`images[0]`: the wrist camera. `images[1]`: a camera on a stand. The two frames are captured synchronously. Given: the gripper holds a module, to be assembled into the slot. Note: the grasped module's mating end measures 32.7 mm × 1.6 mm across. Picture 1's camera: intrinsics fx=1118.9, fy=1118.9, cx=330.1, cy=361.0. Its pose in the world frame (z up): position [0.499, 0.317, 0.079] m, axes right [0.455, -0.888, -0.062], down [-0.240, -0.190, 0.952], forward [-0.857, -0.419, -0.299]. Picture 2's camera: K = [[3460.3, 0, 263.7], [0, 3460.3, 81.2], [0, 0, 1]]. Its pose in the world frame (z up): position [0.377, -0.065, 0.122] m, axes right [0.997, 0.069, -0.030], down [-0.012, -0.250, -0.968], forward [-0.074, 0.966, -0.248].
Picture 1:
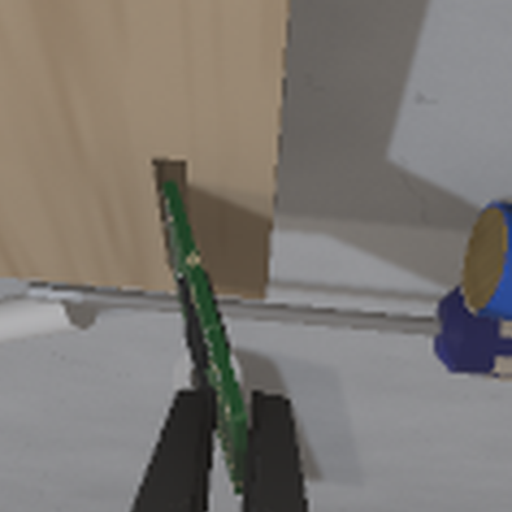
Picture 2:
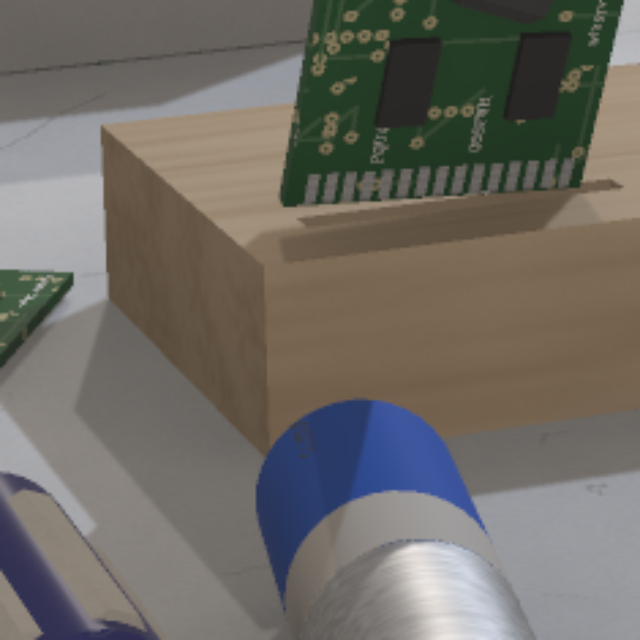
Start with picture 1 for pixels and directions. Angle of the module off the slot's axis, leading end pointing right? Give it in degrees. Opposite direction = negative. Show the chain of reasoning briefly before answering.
Leading end at [175, 242]
30 mm back along its center line: [239, 455]
If it were straight, that would be at [150, 467]
The difference has a component of 86.2 px right
At about 8.2 px/mm, that's 86.2 / 8.2 = 10.5 mm
Its back end leans asin(10.5 / 30) = 20° that way, so its leading end points left
So: -20

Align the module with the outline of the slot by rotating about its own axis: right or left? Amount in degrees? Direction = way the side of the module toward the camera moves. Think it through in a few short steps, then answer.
Across its leading end, its midline runs from [169, 244] to [181, 241]
Matched to the slot, that would run from [169, 244] to [181, 241]
So it's rolled about 0°
So: 0°

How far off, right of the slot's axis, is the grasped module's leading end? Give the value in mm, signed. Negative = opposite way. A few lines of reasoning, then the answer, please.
Leading end at [175, 242], slot at [176, 222]
Gap along the axis ≈ 1.3 mm
Pushed straight in, it lands at [176, 233]
Its miss has a component of 1.5 px right
Scale that way ≈ 7.79 px/mm
Offset = 1.5 / 7.79 = 0.2 mm
So: 0.2

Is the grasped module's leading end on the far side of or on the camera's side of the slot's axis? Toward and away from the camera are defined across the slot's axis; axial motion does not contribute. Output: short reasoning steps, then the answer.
Picture 1: leading end at [175, 242], slot at [176, 222]
Picture 2: leading end at [431, 194], slot at [462, 202]
Let g be the gap along the axis, d the offset away from picture 1's camera, and s the offset to the right in picture 1
s ≈ 0.2 mm
In picture 1 it looks 2.6 mm out along the axis: 0.92 g + 0.4 d = 2.6
In picture 2 it looks -3.2 mm across the axis (right is positive): -0.96 d + 0.28 s = -3.2
Solving: g = 1.4 mm, d = 3.4 mm
So: far side

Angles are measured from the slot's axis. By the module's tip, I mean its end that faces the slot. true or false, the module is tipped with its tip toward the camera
false
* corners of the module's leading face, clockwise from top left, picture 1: [161, 181], [175, 178], [186, 292], [176, 294]
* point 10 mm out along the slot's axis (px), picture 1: [168, 295]
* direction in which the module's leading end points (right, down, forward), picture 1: [-0.30, -0.90, 0.31]
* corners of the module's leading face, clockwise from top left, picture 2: [278, 199], [574, 180], [579, 189], [283, 208]
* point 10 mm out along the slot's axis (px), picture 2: [460, 109]
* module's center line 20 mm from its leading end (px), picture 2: [464, 31]
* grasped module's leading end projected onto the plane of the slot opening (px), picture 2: [431, 206]

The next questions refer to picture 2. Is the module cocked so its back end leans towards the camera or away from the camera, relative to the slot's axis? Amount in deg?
towards, 19°
